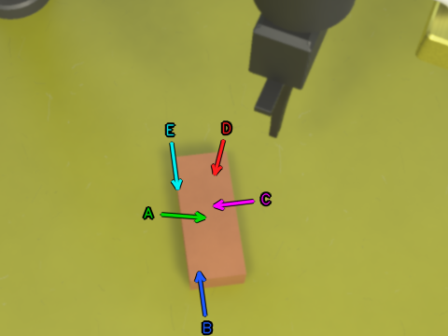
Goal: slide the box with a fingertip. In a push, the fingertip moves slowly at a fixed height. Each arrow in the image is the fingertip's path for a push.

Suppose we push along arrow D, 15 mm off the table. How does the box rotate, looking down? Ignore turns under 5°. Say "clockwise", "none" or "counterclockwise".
none
